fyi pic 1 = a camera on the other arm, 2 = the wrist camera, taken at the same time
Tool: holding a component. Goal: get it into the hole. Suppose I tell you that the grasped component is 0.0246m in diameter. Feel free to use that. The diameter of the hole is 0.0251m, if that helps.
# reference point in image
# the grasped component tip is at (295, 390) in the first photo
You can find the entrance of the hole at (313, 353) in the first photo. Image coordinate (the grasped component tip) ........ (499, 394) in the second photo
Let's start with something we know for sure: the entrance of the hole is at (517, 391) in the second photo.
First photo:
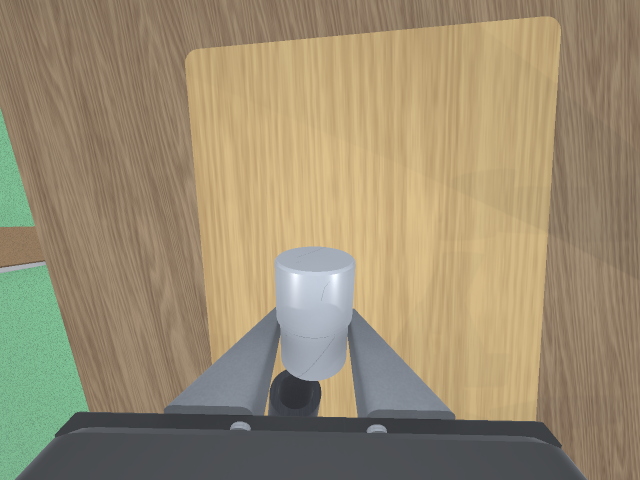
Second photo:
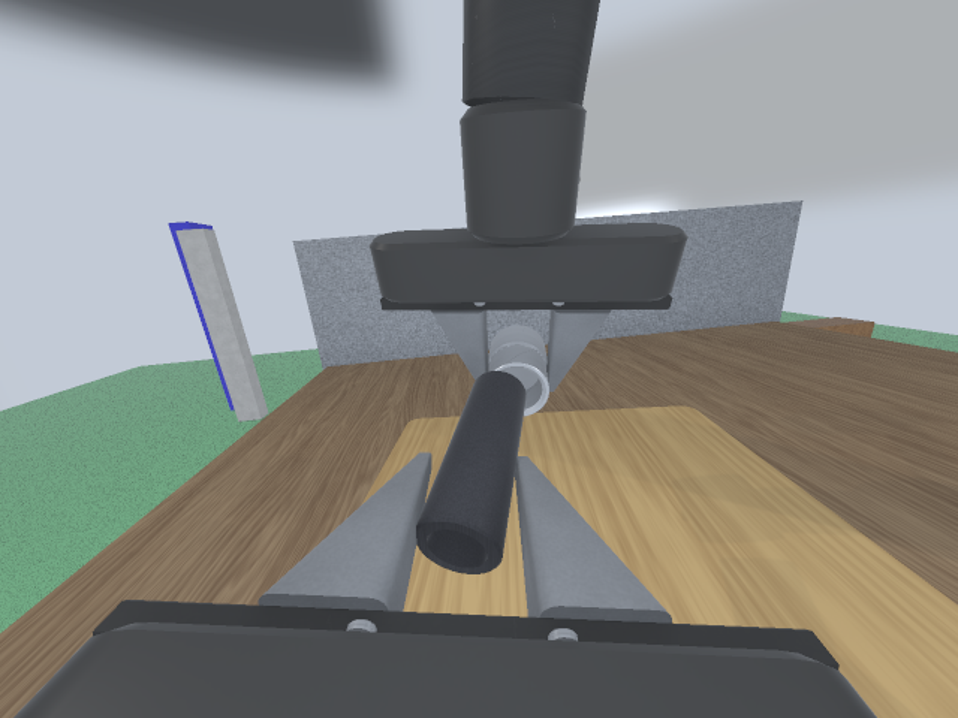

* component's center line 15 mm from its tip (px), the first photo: (293, 412)
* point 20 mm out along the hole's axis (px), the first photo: (313, 385)
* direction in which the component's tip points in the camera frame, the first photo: [0.13, -0.94, -0.31]
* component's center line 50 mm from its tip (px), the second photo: (474, 485)
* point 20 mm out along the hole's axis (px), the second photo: (516, 415)
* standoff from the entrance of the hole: 15 mm
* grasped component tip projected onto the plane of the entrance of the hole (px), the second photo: (500, 378)
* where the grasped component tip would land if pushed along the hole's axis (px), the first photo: (295, 365)

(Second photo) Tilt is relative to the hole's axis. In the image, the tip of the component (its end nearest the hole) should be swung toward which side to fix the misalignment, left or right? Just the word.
left

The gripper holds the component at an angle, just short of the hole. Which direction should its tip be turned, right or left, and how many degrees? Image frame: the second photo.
Left, 6 degrees

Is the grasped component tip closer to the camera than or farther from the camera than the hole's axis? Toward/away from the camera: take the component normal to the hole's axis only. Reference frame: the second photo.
closer

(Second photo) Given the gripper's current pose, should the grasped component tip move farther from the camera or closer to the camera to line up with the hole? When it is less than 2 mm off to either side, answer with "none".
farther

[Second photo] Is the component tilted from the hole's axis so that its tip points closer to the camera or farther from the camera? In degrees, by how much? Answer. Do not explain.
closer, 4°

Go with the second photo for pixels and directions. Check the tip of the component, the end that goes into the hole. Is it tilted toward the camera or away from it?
Toward the camera

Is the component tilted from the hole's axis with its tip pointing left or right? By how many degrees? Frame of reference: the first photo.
right, 6°

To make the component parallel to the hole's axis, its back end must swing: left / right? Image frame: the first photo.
right
